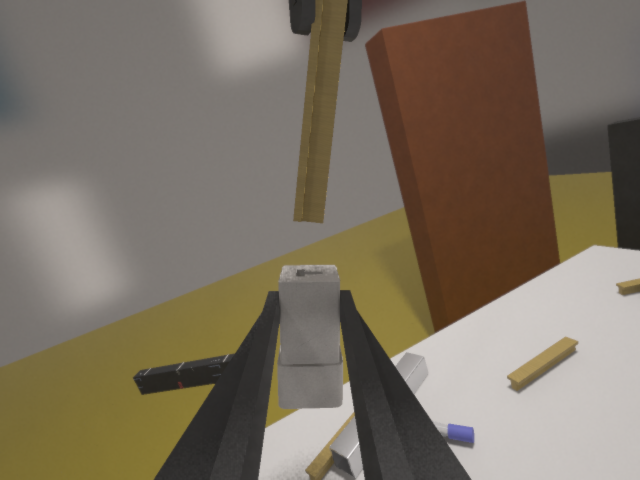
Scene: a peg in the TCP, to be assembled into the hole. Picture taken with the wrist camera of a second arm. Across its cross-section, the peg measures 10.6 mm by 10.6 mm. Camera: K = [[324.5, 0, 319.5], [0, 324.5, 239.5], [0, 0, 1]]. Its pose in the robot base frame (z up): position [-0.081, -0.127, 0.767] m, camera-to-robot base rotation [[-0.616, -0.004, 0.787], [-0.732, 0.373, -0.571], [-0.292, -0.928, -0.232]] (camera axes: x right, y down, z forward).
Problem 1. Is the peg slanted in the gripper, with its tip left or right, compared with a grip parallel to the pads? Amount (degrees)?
Left, 8°
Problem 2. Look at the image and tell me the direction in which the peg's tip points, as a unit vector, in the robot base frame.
[0.19, 0.35, -0.92]
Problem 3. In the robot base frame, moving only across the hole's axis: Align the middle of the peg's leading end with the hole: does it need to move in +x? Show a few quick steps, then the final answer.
Move right ≈ -0.1 mm, along [-0.59, -0.75, -0.29]
Move away from the camera ≈ 18.0 mm, along [0.80, -0.60, -0.04]
x: -0.1 × -0.59 + 18.0 × 0.8 = 14.5 mm
Final answer: Yes
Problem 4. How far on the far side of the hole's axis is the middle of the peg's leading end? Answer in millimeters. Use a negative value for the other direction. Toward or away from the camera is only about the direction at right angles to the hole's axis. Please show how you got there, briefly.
Tip at [308, 221], hole at [309, 272]
Gap along the axis ≈ 24.7 mm
Pushed straight in, it lands at [309, 285]
Its miss has a component of 13.4 px toward the camera
Scale that way ≈ 0.74 px/mm
Offset = 13.4 / 0.74 = 18.1 mm
Final answer: -18.1
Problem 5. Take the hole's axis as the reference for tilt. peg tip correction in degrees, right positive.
6
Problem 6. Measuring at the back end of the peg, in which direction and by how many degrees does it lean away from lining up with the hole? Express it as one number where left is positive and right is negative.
-6°
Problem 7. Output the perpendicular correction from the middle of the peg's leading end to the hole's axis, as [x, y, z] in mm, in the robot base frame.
[14.4, -10.8, -0.8]
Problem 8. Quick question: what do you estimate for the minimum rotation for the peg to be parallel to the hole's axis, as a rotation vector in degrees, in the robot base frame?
[-6, 3, 0]
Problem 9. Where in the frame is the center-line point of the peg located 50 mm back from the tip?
[323, 76]
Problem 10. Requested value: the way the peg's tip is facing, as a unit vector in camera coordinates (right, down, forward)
[-0.11, 0.98, 0.16]
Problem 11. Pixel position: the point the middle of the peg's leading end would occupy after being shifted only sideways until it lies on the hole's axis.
[308, 215]
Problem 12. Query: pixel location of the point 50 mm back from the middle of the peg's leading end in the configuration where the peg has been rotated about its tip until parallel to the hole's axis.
[307, 74]
